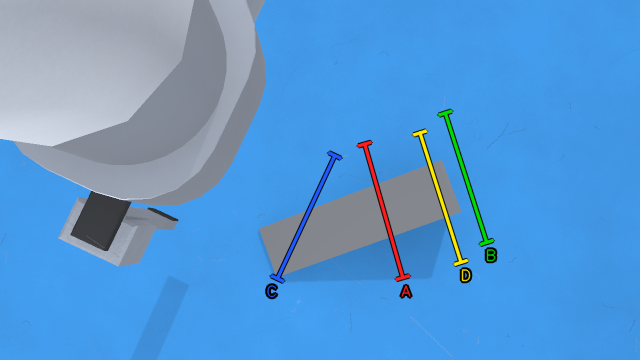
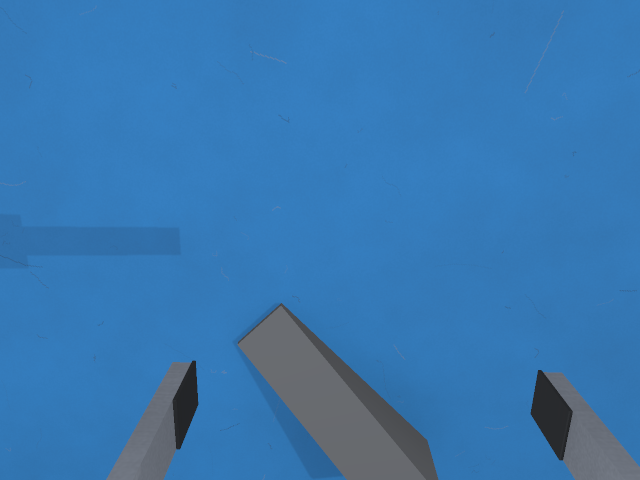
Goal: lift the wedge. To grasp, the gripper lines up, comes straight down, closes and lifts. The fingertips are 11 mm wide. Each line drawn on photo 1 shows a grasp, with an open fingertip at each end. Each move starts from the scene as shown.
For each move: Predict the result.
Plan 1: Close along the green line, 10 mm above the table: The fingers miss it, and close on air.
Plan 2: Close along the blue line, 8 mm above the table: It slips out of the fingers as they lift.
